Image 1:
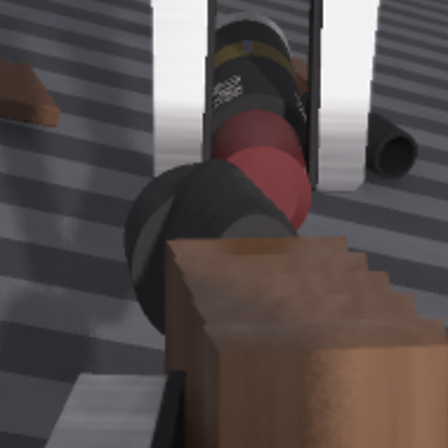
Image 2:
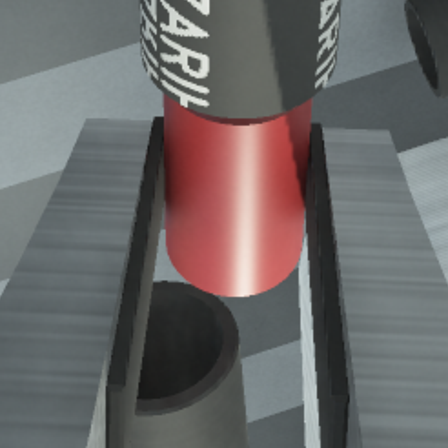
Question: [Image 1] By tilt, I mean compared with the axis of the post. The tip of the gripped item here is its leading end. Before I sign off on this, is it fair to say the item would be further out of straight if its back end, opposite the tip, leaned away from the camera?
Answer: No
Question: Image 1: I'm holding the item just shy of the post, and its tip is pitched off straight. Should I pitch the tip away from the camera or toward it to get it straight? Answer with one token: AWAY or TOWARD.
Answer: TOWARD
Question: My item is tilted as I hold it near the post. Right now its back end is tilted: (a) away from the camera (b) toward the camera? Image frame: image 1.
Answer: b
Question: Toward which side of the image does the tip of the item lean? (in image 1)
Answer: Left
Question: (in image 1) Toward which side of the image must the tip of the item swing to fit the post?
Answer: Right
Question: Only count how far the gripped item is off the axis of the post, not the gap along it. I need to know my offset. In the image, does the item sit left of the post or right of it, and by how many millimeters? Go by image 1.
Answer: Left of it, 7.8 mm
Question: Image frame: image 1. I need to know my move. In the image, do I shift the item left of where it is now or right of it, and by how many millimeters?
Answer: Right of it, 7.8 mm
